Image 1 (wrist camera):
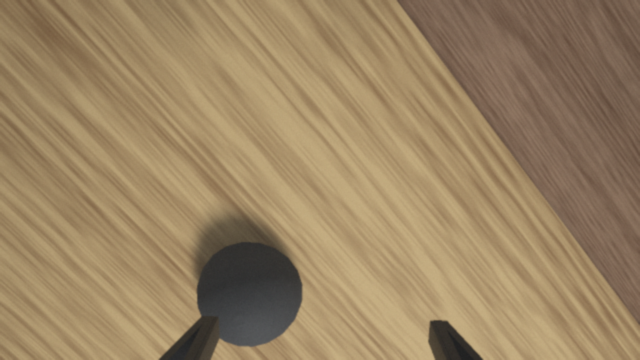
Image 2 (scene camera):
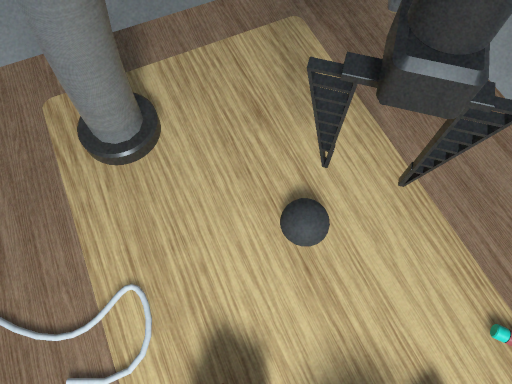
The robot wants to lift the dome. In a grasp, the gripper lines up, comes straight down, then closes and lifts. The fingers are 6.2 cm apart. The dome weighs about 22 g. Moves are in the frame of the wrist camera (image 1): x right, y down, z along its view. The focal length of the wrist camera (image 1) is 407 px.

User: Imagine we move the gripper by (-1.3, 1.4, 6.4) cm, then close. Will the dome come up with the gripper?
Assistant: No

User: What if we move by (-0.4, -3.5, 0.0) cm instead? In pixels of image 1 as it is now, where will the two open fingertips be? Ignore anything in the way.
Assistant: (205, 210) and (414, 213)
